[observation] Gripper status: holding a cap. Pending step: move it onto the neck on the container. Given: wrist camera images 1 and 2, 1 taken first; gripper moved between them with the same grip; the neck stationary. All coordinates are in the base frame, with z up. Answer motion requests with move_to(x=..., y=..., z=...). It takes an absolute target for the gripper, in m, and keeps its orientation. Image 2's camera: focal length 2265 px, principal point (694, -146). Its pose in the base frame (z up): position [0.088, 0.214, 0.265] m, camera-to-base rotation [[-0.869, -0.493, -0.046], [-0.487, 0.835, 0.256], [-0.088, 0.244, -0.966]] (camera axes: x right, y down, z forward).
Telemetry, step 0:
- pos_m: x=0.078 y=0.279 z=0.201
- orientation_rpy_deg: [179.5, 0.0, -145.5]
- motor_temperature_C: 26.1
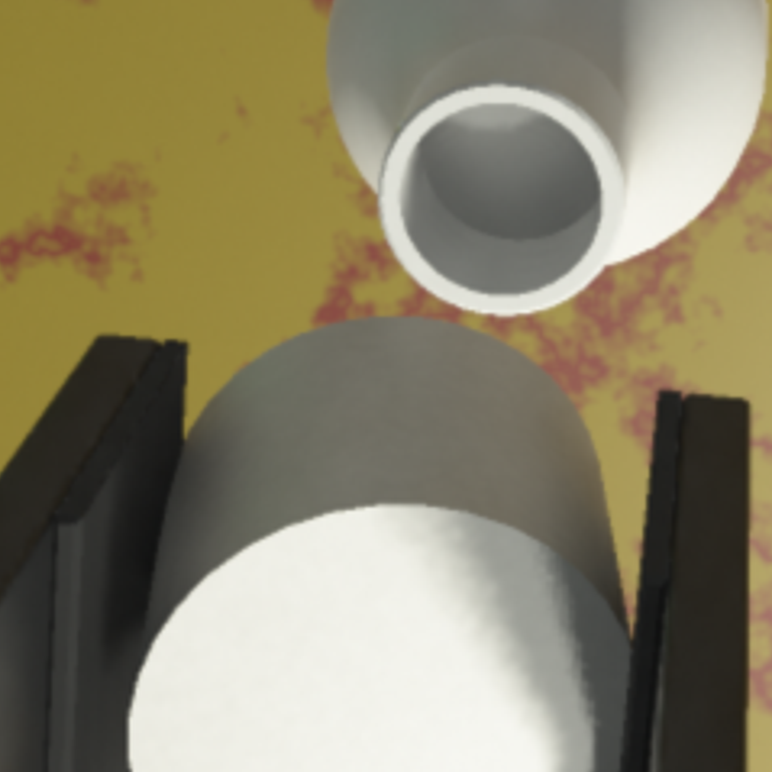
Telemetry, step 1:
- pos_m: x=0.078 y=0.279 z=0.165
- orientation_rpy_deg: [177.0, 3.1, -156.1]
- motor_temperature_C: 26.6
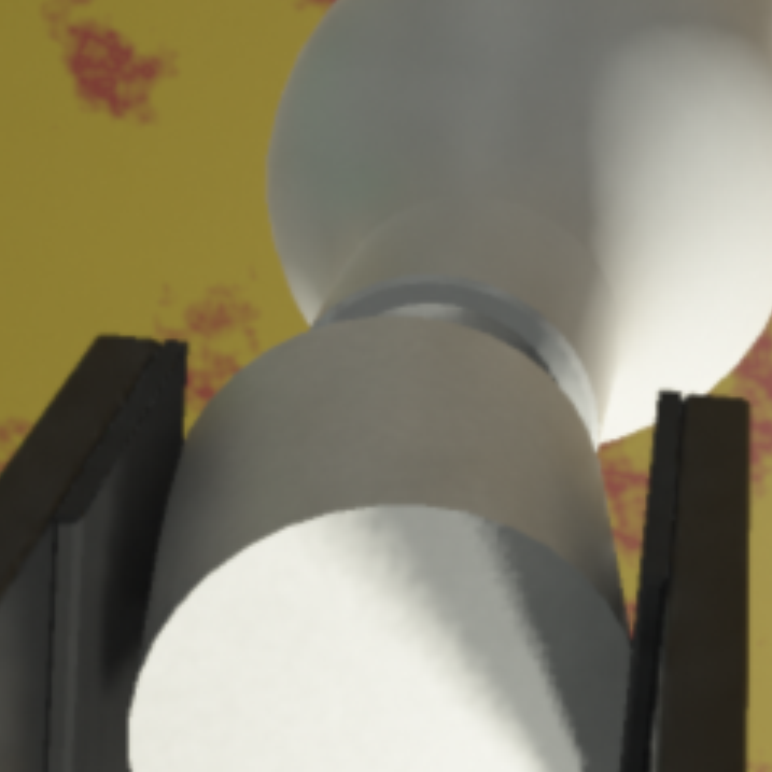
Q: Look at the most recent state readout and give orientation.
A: [177.0, 3.1, -156.1]
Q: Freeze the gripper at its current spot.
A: move_to(x=0.078, y=0.279, z=0.165)
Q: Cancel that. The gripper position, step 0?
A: x=0.078 y=0.279 z=0.201
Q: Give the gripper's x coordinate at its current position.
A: 0.078 m
